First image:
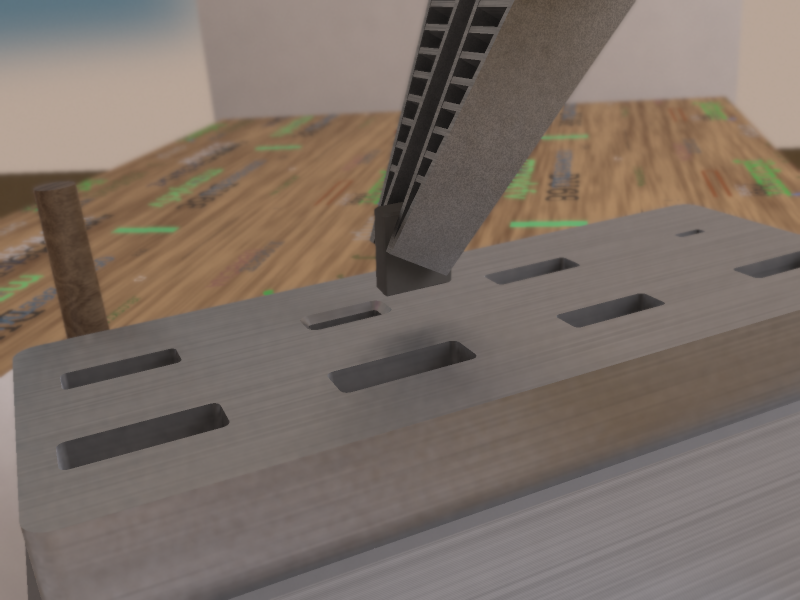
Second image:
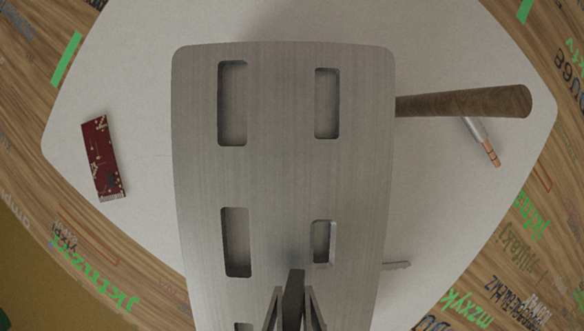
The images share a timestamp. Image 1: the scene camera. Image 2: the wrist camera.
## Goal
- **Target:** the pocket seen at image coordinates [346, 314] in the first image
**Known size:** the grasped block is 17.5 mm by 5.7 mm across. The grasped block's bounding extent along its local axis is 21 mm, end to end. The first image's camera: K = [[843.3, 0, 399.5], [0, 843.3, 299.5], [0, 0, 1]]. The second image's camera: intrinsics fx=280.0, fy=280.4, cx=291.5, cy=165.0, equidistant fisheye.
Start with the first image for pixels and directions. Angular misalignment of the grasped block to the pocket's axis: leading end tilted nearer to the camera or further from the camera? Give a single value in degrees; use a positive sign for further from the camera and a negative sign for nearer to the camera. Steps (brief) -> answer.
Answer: If it were straight, the grasped block would be seen about 70° from end-on
It's seen about 62° from end-on
Its rear end leans 70 - 62 = 8° nearer to the camera, so its leading end points further from the camera
So: +8

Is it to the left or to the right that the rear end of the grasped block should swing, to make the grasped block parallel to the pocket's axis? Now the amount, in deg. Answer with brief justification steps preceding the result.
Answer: Leading end at (414, 285)
10 mm back along its center line: (413, 247)
If it were straight, that would be at (411, 245)
The difference has a component of 2.3 px to the right
At about 4.28 px/mm, that's 2.3 / 4.28 = 0.5 mm
Its rear end leans asin(0.5 / 10) = 3° that way, so its leading end points to the left
So: Left, 3°

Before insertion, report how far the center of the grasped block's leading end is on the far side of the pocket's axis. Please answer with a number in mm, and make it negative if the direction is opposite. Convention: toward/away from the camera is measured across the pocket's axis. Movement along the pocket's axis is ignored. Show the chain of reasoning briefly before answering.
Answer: The first image: leading end at (414, 285), pocket at (346, 314)
The second image: leading end at (297, 287), pocket at (322, 245)
Let g be the gap along the axis, d the offset away from the first image's camera, and s the offset to the right in the first image
s ≈ 17.1 mm
In the first image it looks 5.2 mm out along the axis: 0.93 g + 0.37 d - 0.02 s = 5.2
In the second image it looks -13.5 mm across the axis (right is positive): 0.8 d - 0.6 s = -13.5
Solving: g = 7.6 mm, d = -4.0 mm
So: -4.0

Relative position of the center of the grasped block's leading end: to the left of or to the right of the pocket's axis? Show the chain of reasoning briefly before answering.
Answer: Leading end at (414, 285), pocket at (346, 314)
Gap along the axis ≈ 7.5 mm
Pushed straight in, it lands at (416, 314)
Its miss has a component of 70.1 px to the right
Scale that way ≈ 4.11 px/mm
Offset = 70.1 / 4.11 = 17.1 mm
So: Right
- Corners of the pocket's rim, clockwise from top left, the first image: (306, 318), (375, 302), (385, 310), (315, 327)
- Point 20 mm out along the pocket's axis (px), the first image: (337, 236)
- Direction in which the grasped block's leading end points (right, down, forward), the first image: [0.02, 0.88, 0.48]
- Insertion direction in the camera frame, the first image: [0.08, 0.93, 0.36]
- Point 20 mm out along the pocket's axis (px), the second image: (329, 271)
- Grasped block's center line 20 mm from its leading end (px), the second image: (290, 320)
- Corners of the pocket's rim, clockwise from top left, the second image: (315, 223), (332, 223), (329, 265), (313, 265)
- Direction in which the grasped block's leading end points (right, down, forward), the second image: [0.12, -0.17, 0.98]
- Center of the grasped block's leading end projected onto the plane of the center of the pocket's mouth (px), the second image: (296, 276)
